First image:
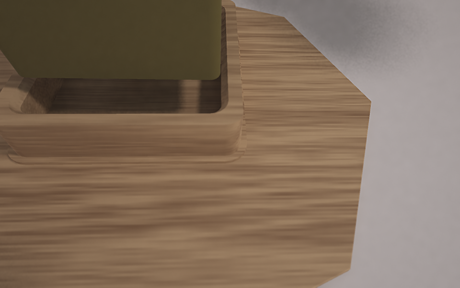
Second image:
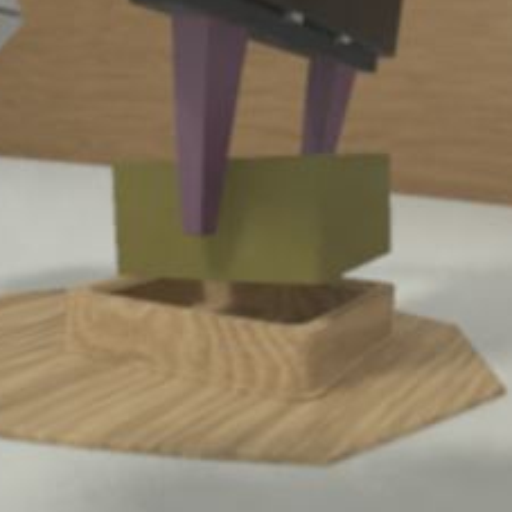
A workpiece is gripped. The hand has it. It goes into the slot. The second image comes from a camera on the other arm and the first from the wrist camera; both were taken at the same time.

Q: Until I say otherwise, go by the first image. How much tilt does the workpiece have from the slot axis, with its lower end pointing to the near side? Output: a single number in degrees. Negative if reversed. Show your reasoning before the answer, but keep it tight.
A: If it were straight, the workpiece would be seen about 62° from end-on
It's seen about 56° from end-on
Its back end leans 62 - 56 = 6° to the near side, so its lower end points to the far side
Answer: -6

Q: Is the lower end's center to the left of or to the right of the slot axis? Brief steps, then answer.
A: Lower end at (134, 17), slot at (135, 47)
Gap along the axis ≈ 7.3 mm
Pushed straight in, it lands at (139, 37)
Its miss has a component of 6.0 px right
Scale that way ≈ 3.01 px/mm
Offset = 6.0 / 3.01 = 2.0 mm
Answer: Right

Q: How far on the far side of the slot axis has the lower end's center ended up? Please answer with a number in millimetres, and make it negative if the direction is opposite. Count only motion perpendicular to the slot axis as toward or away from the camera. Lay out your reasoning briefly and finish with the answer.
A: The first image: lower end at (134, 17), slot at (135, 47)
The second image: lower end at (262, 263), slot at (240, 287)
Let g be the gap along the axis, d the offset away from the first image's camera, and s the offset to the right in the first image
s ≈ 2.0 mm
In the first image it looks 9.3 mm out along the axis: 0.84 g + 0.54 d - 0.01 s = 9.3
In the second image it looks 5.3 mm across the axis (right is positive): 0.98 d - 0.17 s = 5.3
Solving: g = 7.4 mm, d = 5.8 mm
Answer: 5.8
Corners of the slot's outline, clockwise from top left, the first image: (74, 4), (220, 5), (221, 108), (12, 108)
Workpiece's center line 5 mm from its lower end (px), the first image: (130, 3)
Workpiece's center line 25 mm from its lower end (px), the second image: (258, 168)
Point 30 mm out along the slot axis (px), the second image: (246, 175)
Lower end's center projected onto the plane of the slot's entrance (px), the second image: (260, 290)

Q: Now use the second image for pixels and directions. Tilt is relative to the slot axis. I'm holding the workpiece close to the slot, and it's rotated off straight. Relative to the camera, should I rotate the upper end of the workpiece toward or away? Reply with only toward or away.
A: toward

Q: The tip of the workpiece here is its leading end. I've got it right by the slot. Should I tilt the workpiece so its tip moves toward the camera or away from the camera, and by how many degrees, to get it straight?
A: Tip away from the camera, 2°
